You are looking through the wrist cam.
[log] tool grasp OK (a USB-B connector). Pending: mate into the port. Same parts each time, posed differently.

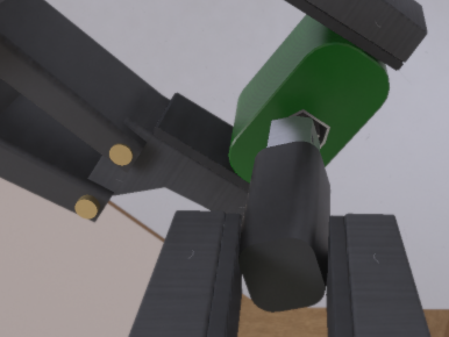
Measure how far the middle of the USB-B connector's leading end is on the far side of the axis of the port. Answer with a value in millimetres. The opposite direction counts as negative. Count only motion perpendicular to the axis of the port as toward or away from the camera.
-2
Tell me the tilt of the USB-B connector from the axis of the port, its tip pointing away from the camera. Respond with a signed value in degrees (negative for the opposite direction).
2
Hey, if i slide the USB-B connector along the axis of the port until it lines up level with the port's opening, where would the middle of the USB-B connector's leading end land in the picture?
(297, 122)

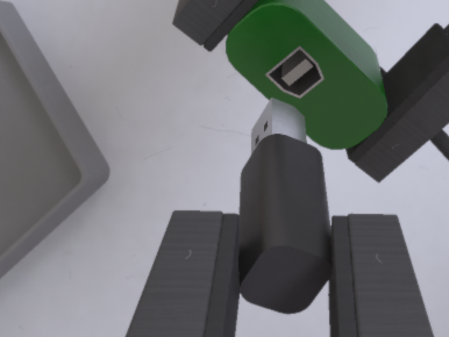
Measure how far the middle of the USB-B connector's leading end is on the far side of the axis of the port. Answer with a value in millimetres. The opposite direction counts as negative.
3
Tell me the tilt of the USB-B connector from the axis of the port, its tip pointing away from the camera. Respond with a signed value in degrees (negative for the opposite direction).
-4
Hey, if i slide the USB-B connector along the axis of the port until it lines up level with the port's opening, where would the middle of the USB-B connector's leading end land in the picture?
(281, 88)

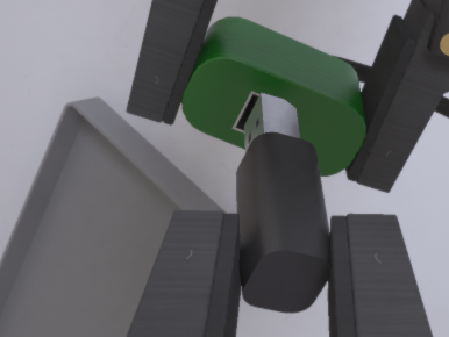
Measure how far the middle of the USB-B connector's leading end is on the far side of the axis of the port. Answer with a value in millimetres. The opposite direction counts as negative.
-6
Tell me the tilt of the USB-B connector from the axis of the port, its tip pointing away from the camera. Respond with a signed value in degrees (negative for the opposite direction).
-7
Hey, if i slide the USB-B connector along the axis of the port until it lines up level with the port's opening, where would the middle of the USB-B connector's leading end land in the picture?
(273, 93)

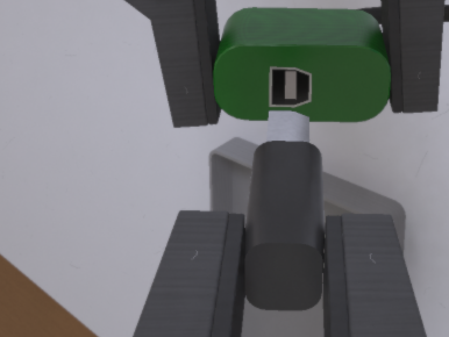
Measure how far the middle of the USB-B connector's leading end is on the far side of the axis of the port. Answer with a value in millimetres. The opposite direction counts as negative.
0
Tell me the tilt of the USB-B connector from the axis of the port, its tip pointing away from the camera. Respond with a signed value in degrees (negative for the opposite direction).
0
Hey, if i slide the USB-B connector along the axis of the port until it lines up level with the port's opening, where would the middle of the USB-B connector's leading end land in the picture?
(290, 87)

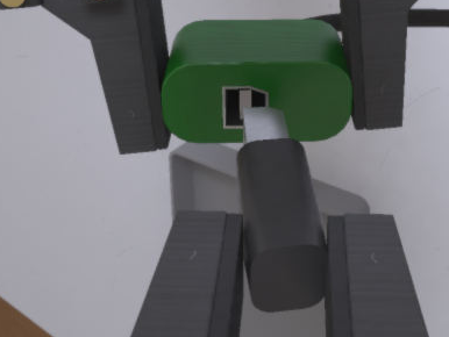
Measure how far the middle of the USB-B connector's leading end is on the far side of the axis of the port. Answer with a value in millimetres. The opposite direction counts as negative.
0
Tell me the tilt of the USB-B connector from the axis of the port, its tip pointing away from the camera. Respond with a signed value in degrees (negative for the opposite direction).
-1
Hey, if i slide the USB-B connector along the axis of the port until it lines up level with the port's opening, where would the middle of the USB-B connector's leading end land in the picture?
(262, 107)

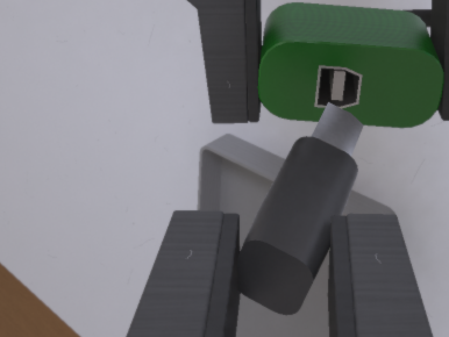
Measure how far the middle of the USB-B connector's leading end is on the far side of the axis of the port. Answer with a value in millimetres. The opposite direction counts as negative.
1
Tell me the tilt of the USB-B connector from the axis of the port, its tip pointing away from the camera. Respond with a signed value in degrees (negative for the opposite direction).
-2
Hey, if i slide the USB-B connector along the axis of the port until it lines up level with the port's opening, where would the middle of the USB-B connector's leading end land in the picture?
(337, 93)

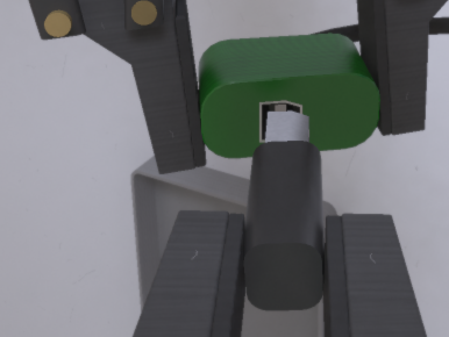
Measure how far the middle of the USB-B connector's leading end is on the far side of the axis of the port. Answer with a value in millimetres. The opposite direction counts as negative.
-4
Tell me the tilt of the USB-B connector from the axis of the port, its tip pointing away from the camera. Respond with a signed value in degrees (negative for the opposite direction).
2
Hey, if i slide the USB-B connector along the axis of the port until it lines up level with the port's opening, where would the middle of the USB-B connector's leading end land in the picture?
(281, 100)
